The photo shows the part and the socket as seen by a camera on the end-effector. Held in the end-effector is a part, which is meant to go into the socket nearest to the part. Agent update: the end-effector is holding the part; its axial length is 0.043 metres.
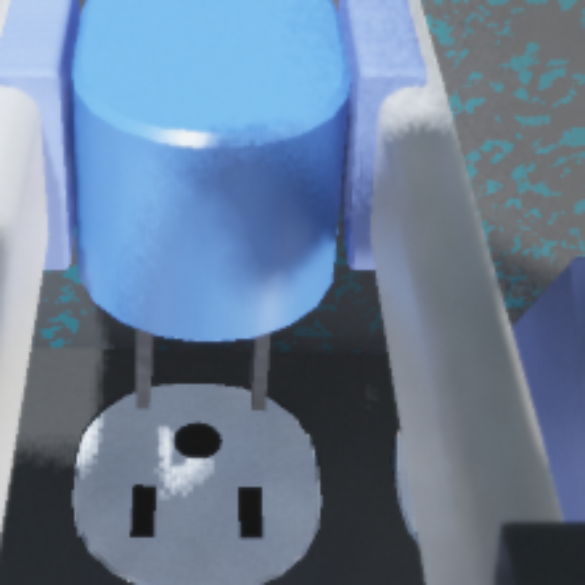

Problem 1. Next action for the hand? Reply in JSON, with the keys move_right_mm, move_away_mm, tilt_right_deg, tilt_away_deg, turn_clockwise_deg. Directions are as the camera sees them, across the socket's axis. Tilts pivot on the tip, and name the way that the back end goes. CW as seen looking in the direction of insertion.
{"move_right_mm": 0.0, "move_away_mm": 0.0, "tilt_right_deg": 0, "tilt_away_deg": 0, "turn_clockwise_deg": 0}
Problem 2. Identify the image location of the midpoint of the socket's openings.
(197, 477)
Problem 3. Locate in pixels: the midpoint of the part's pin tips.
(201, 358)
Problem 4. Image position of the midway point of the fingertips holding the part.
(209, 60)
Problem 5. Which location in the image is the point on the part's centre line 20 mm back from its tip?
(205, 220)
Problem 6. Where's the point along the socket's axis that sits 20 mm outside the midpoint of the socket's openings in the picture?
(201, 353)
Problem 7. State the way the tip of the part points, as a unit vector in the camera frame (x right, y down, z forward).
[-0.03, 0.88, 0.48]
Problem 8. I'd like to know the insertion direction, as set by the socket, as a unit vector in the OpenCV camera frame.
[-0.03, 0.88, 0.48]
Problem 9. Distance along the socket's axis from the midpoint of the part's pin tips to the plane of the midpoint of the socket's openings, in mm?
19 mm
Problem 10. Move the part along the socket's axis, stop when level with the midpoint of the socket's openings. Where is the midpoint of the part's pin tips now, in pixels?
(197, 477)
